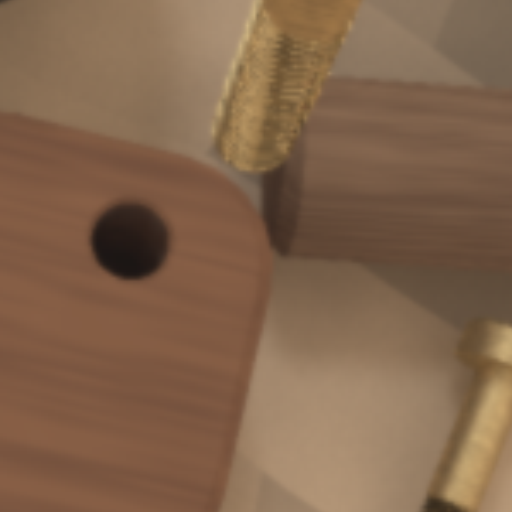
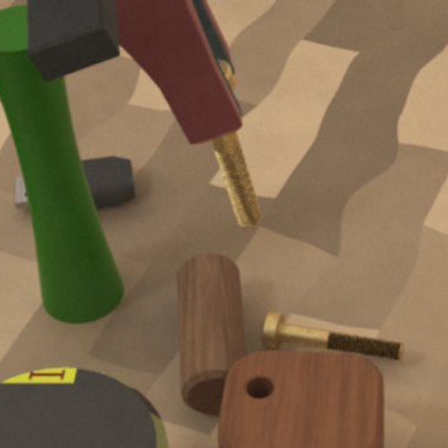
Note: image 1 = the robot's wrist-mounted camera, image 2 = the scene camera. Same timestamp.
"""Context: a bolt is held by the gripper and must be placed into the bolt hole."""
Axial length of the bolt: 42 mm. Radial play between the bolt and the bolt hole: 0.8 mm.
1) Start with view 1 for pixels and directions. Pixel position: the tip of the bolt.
(252, 133)
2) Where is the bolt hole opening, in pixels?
(130, 240)
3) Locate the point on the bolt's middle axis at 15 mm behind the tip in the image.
(288, 47)
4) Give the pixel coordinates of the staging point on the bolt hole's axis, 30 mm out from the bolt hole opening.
(165, 179)
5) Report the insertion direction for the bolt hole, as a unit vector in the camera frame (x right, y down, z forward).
[-0.08, 0.14, 0.99]
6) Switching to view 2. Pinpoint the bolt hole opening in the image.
(259, 386)
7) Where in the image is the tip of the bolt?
(249, 218)
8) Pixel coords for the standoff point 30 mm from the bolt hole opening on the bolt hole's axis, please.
(251, 308)
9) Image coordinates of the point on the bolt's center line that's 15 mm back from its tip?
(234, 170)
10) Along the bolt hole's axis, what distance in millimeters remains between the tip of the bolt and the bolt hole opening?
56.6 mm
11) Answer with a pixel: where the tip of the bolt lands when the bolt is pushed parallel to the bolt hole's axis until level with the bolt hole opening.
(265, 376)
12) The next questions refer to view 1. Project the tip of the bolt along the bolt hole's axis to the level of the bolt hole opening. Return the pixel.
(162, 261)
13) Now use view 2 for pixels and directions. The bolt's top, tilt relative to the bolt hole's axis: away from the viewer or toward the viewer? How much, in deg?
0°
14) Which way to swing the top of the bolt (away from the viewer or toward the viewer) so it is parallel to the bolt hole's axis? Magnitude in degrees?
0°
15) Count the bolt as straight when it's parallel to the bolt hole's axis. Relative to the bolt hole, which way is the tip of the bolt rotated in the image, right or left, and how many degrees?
Right, 9 degrees
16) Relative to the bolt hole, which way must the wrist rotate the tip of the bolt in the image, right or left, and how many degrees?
Left, 9 degrees
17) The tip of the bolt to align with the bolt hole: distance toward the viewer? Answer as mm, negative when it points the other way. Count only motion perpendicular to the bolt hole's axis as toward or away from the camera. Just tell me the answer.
3.1
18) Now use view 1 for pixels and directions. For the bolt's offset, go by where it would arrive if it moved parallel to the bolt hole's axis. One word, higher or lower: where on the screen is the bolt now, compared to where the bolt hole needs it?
lower
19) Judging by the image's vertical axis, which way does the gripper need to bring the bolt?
Up
